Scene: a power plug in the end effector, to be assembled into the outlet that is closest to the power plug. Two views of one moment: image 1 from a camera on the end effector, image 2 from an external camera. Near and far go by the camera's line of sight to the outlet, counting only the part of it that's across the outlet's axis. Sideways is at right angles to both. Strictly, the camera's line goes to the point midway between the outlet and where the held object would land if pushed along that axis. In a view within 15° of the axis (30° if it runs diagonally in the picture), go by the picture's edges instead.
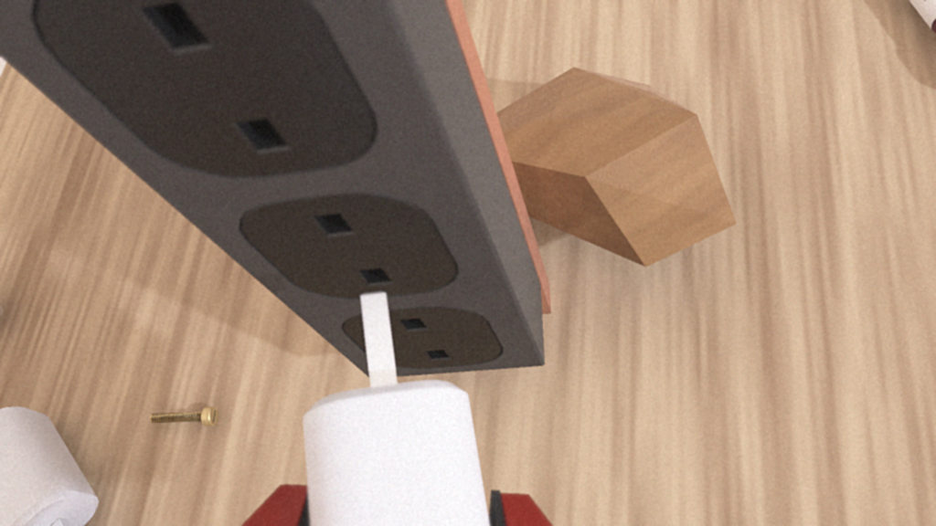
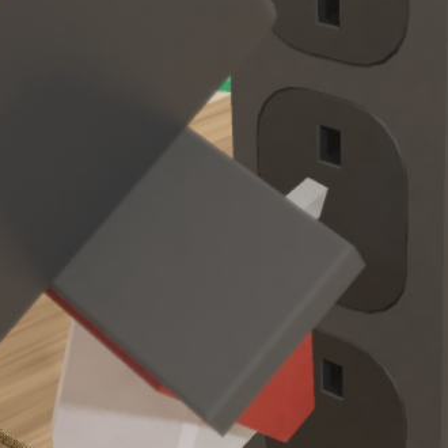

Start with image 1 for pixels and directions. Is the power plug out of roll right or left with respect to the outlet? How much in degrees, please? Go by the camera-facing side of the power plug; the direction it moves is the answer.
17 degrees right
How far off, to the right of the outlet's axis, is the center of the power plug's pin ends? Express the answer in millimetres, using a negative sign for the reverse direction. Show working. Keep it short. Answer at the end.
Tip at (375, 322), outlet at (355, 253)
Gap along the axis ≈ 13.1 mm
Pushed straight in, it lands at (378, 256)
Its miss has a component of 23.0 px right
Scale that way ≈ 5.49 px/mm
Offset = 23.0 / 5.49 = 4.2 mm
So: 4.2
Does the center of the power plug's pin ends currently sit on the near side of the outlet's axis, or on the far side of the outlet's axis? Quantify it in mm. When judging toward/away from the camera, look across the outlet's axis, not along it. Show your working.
Image 1: tip at (375, 322), outlet at (355, 253)
Image 2: tip at (301, 244), outlet at (329, 201)
Let g be the gap along the axis, d the offset away from image 1's camera, and s the offset to the right in image 1
s ≈ 4.2 mm
In image 1 it looks 12.1 mm out along the axis: 0.9 g + 0.44 d - 0.01 s = 12.1
In image 2 it looks 4.1 mm across the axis (down is positive): 0.5 d + 0.87 s = 4.1
Solving: g = 13.1 mm, d = 0.9 mm
So: 0.9 mm to the far side
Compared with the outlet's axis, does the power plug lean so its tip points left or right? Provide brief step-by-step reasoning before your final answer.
Tip at (375, 322)
30 mm back along its center line: (395, 495)
If it were straight, that would be at (367, 497)
The difference has a component of 28.3 px right
At about 6.24 px/mm, that's 28.3 / 6.24 = 4.5 mm
Its rear end leans asin(4.5 / 30) = 9° that way, so its tip points left
So: left
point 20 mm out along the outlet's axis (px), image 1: (349, 357)
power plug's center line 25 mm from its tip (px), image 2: (227, 311)
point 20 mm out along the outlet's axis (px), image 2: (260, 241)
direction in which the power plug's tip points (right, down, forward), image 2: [0.61, -0.35, 0.71]
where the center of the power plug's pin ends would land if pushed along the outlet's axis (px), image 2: (345, 217)
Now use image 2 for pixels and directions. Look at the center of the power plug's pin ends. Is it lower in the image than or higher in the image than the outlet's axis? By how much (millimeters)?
4.1 mm lower
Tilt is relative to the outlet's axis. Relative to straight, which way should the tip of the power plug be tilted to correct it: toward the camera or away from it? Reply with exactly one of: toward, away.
toward
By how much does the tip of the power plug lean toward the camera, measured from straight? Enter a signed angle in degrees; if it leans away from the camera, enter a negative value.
-5°
